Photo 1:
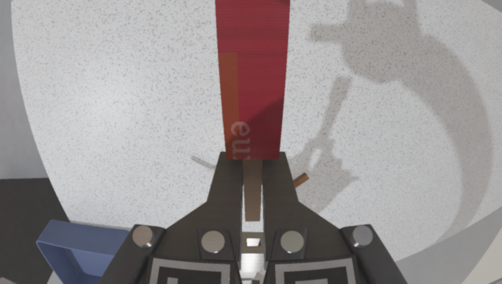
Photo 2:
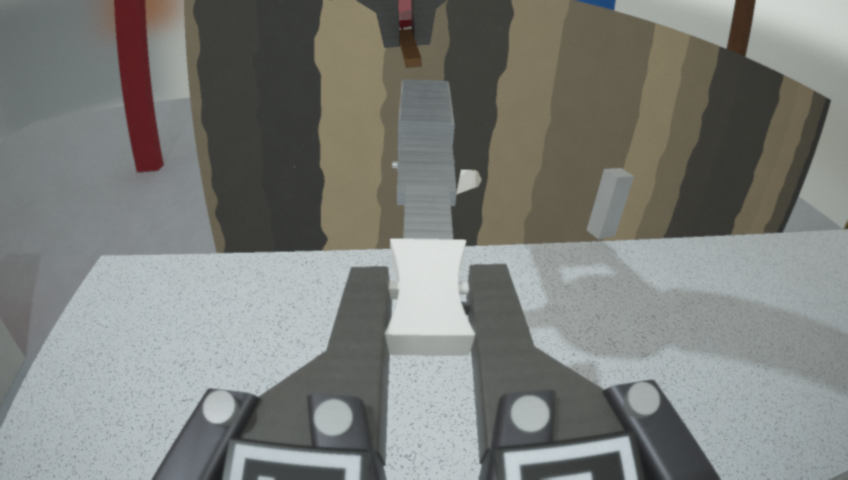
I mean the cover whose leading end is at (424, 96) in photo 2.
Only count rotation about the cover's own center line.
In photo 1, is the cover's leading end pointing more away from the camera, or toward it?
toward

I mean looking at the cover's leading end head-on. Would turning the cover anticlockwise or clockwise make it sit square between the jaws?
clockwise

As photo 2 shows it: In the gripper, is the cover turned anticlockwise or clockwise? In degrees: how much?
clockwise, 3°

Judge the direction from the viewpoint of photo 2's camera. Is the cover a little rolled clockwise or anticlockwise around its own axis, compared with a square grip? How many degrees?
clockwise, 3°
